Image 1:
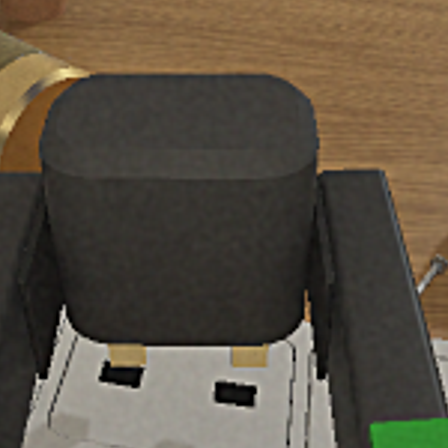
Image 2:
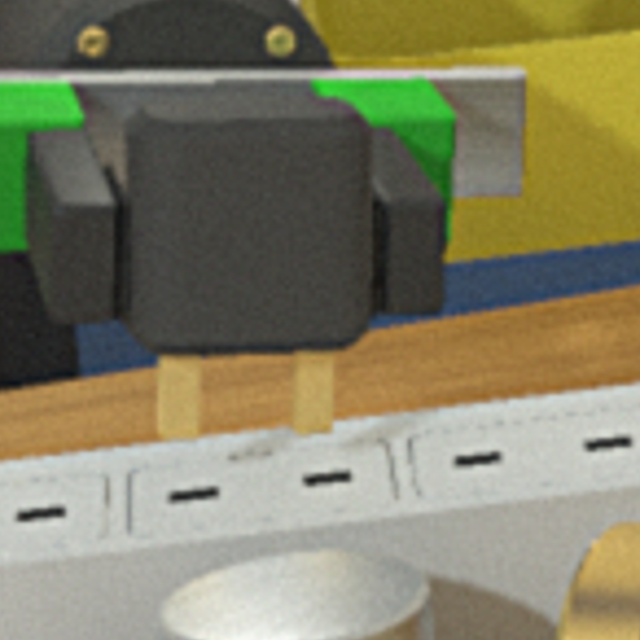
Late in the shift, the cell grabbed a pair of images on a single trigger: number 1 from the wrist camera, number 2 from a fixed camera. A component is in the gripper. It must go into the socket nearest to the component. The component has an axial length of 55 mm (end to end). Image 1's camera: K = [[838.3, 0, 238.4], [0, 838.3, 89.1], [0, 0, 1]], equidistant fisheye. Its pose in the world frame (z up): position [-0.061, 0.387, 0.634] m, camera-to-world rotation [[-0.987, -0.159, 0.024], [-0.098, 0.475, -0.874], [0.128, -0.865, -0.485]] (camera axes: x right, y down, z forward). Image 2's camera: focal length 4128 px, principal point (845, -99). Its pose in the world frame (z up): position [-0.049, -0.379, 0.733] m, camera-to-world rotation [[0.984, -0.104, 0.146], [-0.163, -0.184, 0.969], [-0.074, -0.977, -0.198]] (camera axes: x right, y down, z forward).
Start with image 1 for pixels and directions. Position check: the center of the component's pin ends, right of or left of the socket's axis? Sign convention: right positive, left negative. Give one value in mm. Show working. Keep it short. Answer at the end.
Leading end at (189, 360), socket at (178, 384)
Gap along the axis ≈ 8.7 mm
Pushed straight in, it lands at (185, 390)
Its miss has a component of 7.6 px right
Scale that way ≈ 5.27 px/mm
Offset = 7.6 / 5.27 = 1.4 mm
Answer: 1.4
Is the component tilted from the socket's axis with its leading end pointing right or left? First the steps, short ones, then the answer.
Leading end at (189, 360)
50 mm back along its center line: (179, 136)
If it were straight, that would be at (220, 131)
The difference has a component of 39.5 px left
At about 6.85 px/mm, that's 39.5 / 6.85 = 5.8 mm
Its top leans asin(5.8 / 50) = 7° that way, so its leading end points right
Answer: right
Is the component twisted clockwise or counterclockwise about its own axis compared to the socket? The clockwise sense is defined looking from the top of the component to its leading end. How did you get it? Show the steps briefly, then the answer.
Across its leading end, its midline runs from (112, 359) to (266, 360)
Matched to the socket, that would run from (113, 352) to (266, 367)
So it's rolled about 7° counterclockwise
Answer: counterclockwise
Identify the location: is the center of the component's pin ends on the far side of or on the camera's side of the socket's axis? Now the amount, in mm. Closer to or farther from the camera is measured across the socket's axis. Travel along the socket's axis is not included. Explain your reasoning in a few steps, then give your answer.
Image 1: leading end at (189, 360), socket at (178, 384)
Image 2: leading end at (246, 435), socket at (260, 486)
Let g be the gap along the axis, d the offset away from image 1's camera, and s the offset to the right in image 1
s ≈ 1.4 mm
In image 1 it looks 4.7 mm out along the axis: 0.65 g + 0.76 d - 0.01 s = 4.7
In image 2 it looks 8.6 mm out along the axis: 0.95 g - 0.32 d - 0.01 s = 8.6
Solving: g = 8.7 mm, d = -1.2 mm
Answer: 1.2 mm to the camera's side
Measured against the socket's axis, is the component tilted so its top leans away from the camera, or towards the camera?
towards
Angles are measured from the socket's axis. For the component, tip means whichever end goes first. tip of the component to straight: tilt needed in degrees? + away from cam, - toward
-3°
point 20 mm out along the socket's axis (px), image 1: (187, 311)
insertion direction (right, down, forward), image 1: [-0.13, 0.87, 0.48]
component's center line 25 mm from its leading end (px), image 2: (247, 287)
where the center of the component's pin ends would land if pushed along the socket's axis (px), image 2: (251, 485)
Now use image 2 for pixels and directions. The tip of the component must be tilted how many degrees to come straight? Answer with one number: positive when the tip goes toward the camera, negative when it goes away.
-3°
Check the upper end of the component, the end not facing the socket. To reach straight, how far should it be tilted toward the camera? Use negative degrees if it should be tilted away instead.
3°
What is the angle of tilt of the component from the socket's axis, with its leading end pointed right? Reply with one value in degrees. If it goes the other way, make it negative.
-7
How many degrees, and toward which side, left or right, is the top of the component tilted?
7 degrees, right
